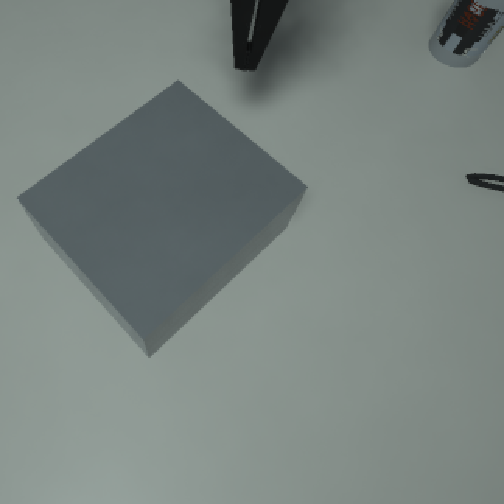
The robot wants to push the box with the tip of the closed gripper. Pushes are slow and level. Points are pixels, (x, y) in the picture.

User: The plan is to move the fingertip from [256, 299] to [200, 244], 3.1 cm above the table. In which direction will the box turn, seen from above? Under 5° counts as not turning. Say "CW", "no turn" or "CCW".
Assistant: no turn
